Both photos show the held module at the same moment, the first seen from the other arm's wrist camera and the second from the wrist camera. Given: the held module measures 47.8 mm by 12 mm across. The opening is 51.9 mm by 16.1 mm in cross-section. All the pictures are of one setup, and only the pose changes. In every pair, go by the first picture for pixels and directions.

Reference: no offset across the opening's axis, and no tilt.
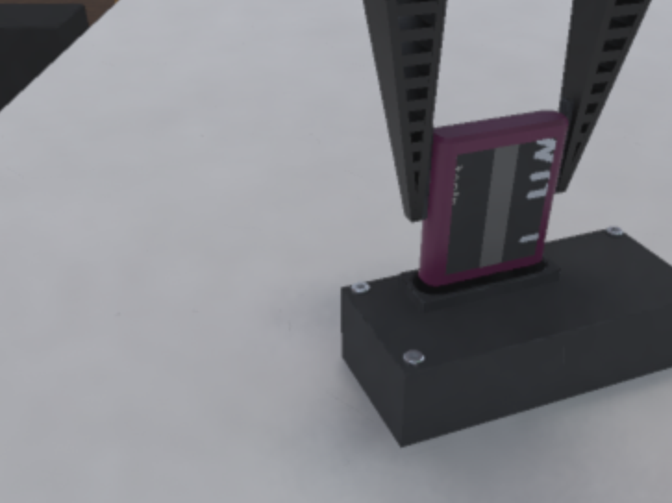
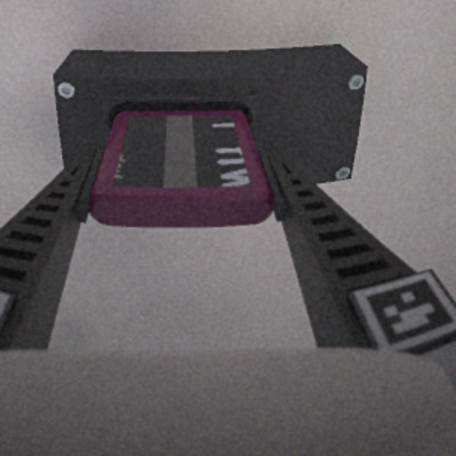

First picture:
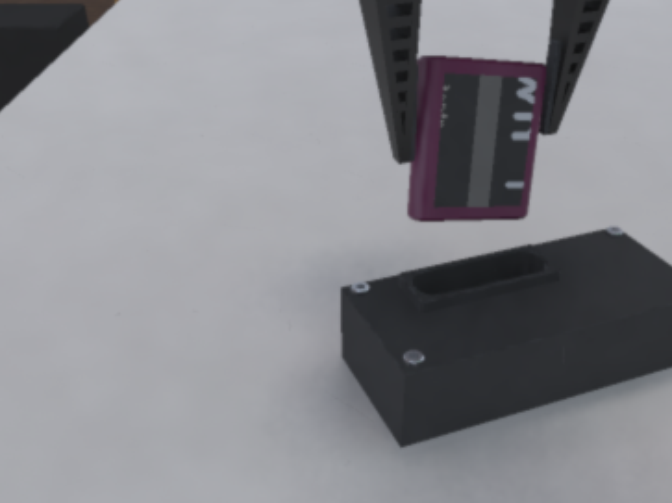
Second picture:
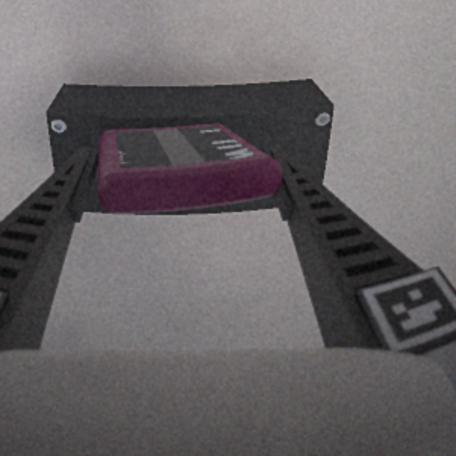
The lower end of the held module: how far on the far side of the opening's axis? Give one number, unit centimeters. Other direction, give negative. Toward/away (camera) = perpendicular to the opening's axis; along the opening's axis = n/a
1.33

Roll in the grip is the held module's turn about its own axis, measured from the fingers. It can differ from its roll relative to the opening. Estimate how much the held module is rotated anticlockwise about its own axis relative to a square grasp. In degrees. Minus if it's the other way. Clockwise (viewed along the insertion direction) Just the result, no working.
2

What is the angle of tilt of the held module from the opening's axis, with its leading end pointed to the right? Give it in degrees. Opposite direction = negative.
1

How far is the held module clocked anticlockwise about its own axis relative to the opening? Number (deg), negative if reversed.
0

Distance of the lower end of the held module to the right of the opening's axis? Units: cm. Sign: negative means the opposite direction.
-0.67
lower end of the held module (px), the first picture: (468, 218)
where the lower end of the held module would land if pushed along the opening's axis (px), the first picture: (464, 251)
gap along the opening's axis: 1.33 cm

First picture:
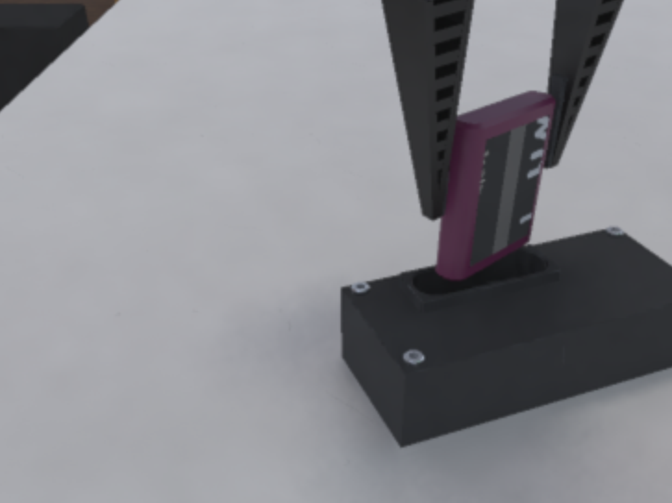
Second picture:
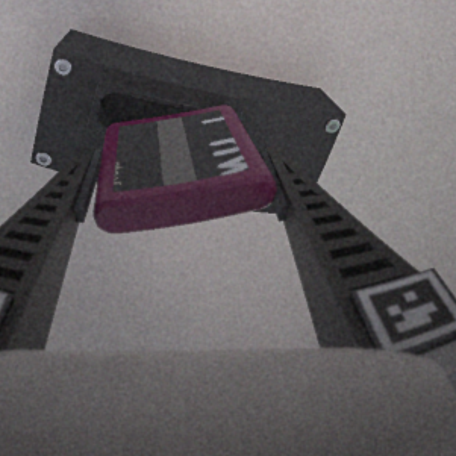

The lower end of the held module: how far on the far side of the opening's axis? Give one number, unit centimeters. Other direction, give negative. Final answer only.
0.24

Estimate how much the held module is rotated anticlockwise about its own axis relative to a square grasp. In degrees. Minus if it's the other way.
8

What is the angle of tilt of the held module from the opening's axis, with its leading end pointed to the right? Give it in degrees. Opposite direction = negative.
0

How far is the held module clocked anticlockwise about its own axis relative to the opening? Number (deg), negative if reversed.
24

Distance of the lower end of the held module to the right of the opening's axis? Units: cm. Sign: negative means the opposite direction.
0.07
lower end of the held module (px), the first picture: (484, 257)
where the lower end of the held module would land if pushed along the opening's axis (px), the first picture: (482, 267)
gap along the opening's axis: 0.43 cm

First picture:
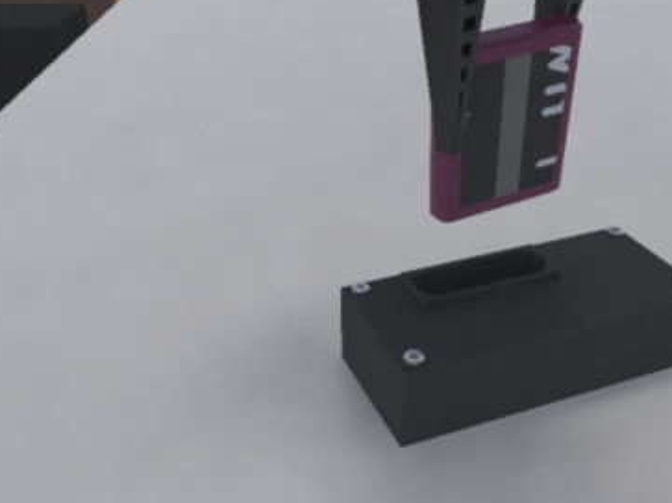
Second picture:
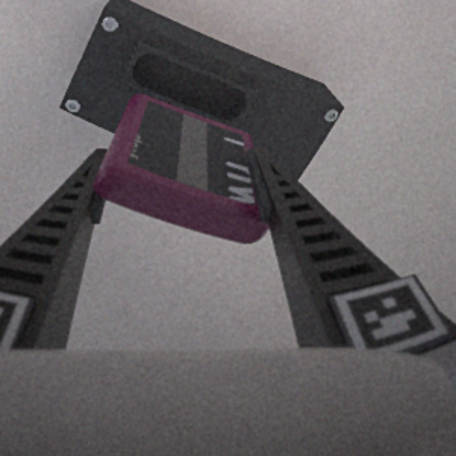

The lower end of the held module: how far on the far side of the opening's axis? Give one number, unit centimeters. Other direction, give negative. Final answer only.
-0.23

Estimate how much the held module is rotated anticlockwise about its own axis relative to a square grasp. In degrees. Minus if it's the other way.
-23

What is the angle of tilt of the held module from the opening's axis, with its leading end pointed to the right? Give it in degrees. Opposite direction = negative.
3

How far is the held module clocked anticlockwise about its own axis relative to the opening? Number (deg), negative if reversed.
3

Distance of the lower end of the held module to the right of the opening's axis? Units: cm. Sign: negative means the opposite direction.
0.18
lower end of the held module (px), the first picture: (495, 201)
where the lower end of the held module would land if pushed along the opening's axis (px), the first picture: (485, 274)
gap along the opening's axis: 2.82 cm
